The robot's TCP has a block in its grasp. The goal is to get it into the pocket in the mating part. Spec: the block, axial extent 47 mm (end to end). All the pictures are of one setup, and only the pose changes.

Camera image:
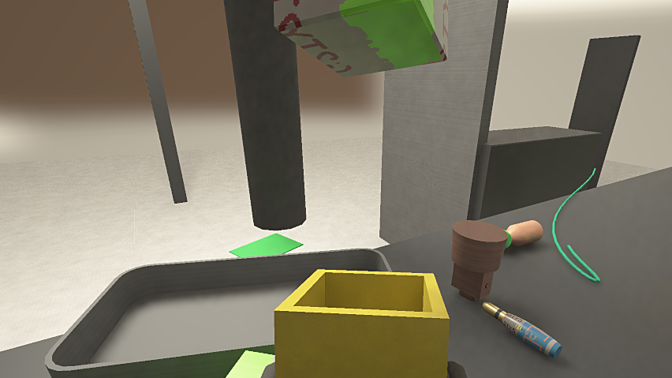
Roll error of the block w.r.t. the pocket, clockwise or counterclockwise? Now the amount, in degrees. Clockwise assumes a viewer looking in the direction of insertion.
clockwise, 17°

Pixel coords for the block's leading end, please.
(370, 48)

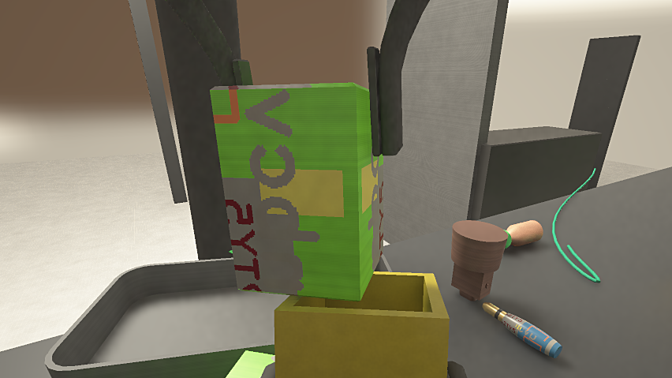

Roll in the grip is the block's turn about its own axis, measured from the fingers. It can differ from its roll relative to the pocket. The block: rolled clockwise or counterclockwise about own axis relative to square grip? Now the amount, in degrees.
counterclockwise, 3°

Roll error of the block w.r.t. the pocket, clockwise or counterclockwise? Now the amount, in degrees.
clockwise, 6°

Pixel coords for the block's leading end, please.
(319, 270)

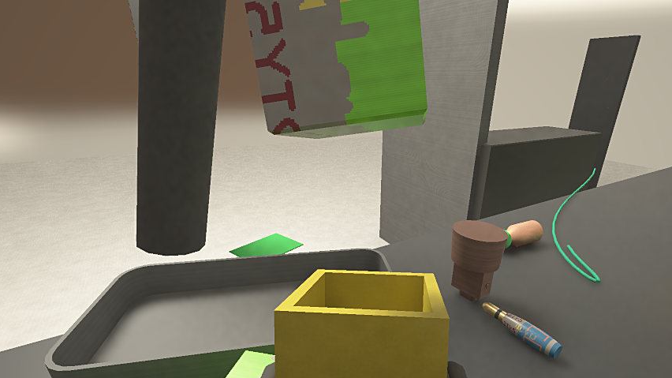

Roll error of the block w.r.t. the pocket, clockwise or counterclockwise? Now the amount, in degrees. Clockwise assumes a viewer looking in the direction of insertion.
clockwise, 3°

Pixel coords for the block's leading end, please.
(359, 129)

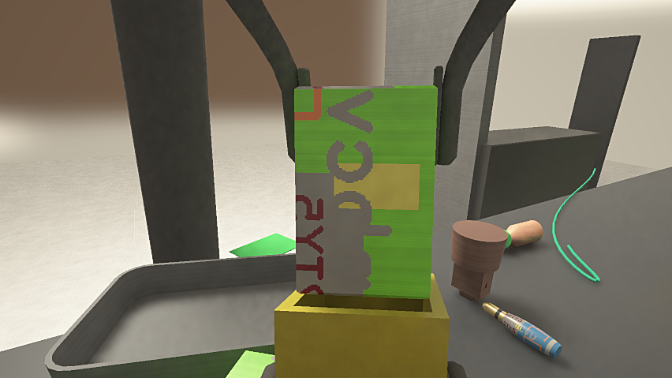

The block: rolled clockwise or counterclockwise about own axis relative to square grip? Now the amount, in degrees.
0°

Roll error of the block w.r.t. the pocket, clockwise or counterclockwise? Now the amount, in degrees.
0°

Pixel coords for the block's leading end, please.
(369, 279)

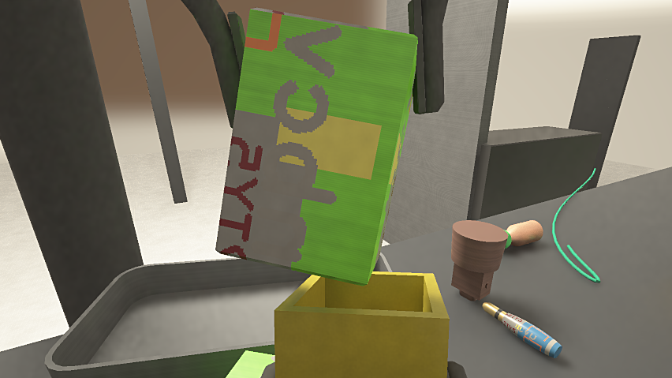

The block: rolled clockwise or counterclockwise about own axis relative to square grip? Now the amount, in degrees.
clockwise, 13°

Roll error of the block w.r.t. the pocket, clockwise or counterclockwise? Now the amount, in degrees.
clockwise, 1°

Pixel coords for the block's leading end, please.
(311, 255)

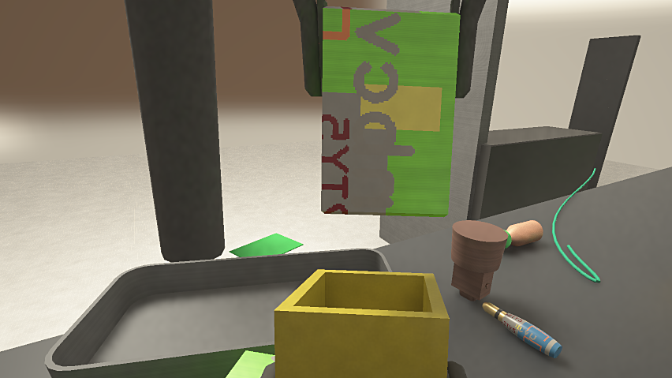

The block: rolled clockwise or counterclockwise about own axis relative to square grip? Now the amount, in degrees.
counterclockwise, 7°

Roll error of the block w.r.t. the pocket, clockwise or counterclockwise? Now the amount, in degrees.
counterclockwise, 7°

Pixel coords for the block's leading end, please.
(381, 210)

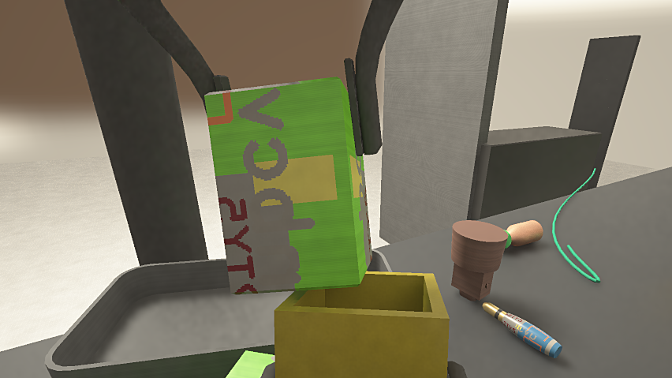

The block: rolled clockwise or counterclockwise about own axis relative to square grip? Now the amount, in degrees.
0°

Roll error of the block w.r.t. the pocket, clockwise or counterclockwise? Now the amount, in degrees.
0°

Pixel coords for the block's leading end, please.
(312, 275)
